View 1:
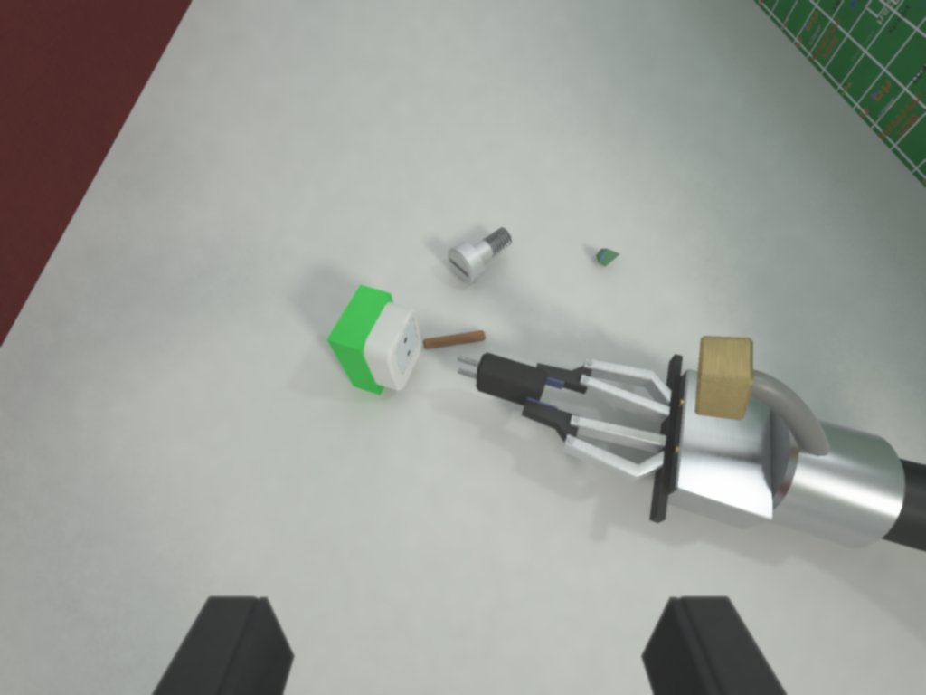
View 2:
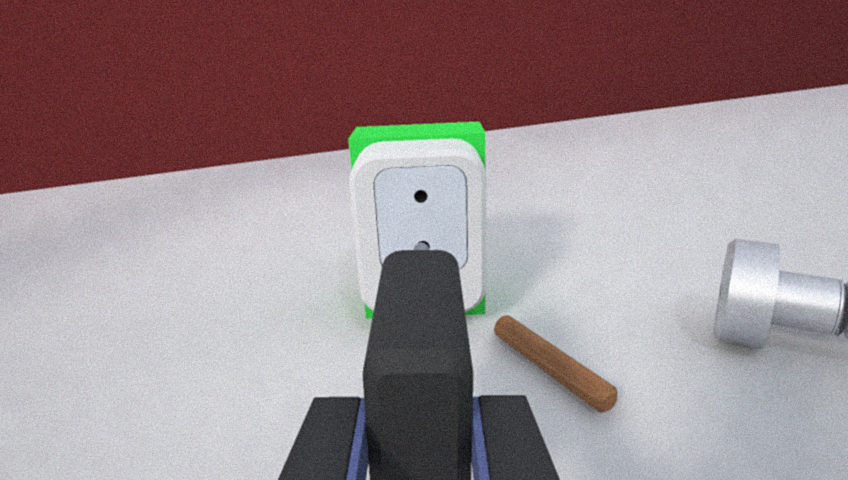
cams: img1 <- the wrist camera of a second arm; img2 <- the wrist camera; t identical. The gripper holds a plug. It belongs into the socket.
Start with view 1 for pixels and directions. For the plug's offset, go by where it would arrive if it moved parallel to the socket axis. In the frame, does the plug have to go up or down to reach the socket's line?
It has to go up in the frame.
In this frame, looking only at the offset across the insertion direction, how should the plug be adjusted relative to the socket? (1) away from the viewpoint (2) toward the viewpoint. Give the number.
2
